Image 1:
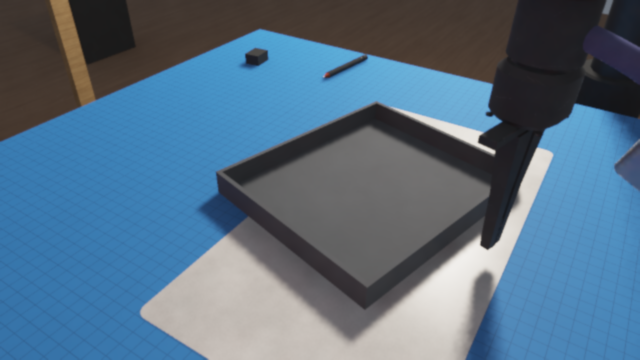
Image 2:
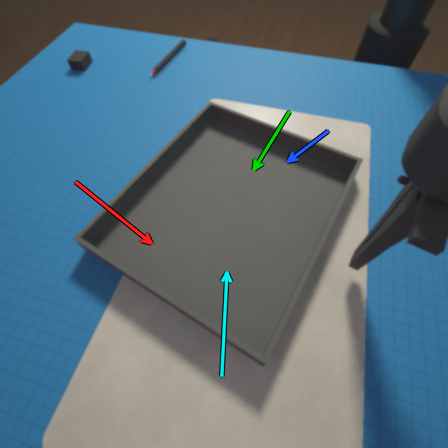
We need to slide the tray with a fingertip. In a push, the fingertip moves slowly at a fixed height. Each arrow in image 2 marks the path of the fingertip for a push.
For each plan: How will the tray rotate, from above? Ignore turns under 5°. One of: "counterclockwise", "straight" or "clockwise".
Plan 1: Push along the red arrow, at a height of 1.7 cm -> counterclockwise
